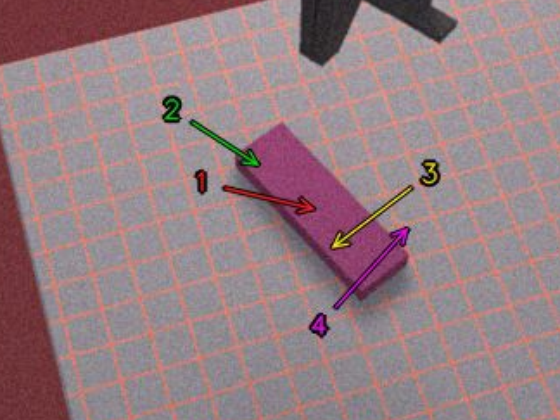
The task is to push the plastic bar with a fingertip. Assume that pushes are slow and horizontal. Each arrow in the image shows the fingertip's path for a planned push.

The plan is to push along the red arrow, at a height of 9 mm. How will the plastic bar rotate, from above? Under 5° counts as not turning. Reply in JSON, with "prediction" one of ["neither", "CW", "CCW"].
{"prediction": "CW"}
